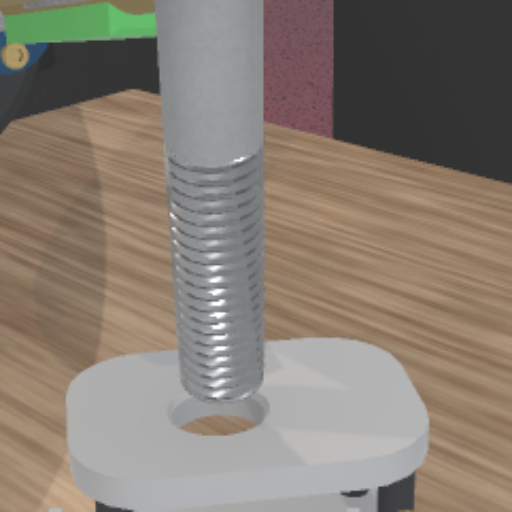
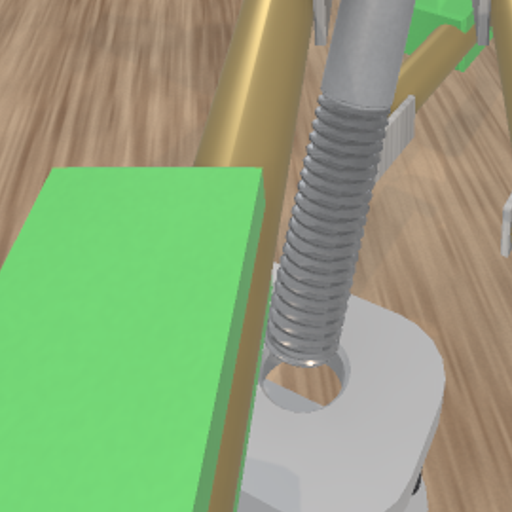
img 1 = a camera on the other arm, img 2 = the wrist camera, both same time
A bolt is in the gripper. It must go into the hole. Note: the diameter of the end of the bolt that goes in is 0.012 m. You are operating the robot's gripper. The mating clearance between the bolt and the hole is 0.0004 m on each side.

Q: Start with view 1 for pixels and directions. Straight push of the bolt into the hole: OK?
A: No. Swing the bolt's upper end 16 deg to the far side, pivoting on its lower end. Shift the bolt 1 mm left and 1 mm to the near side. Then push it straight in.
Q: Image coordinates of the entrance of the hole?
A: [218, 409]
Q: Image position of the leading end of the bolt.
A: [222, 376]
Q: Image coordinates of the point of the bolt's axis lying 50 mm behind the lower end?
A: [210, 49]
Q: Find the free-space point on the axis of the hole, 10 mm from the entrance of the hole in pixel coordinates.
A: [215, 345]
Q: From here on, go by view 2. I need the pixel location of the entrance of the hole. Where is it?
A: [304, 368]
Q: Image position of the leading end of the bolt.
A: [299, 343]
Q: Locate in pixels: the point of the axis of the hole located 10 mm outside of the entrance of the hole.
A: [309, 313]
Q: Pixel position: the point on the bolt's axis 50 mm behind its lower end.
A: [373, 22]
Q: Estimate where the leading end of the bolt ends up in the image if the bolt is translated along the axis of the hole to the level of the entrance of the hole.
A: [297, 369]
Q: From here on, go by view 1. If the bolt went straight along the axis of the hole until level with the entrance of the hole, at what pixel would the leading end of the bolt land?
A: [223, 406]
